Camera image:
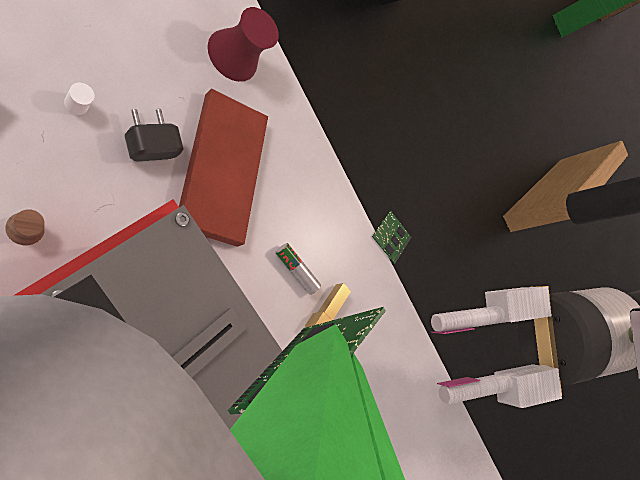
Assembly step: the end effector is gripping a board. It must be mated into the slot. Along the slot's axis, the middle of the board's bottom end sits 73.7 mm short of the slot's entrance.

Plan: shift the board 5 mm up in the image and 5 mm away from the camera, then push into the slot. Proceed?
Not yet. Swing the board's back end 7 degrees down in the image and 4 degrees towards the camera, pivoting on its leading end. Then make that move, and slide it straight in.
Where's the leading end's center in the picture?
(269, 367)
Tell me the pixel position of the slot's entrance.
(198, 353)
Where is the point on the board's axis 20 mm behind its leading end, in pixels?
(306, 360)
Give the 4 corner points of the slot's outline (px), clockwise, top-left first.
(159, 383), (230, 322), (232, 326), (162, 387)
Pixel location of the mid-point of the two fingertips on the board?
(329, 353)
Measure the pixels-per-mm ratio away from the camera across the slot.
2.0
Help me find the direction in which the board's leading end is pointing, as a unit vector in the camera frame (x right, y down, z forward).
[-0.65, 0.29, 0.71]
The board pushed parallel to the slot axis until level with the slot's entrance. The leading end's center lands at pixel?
(186, 364)
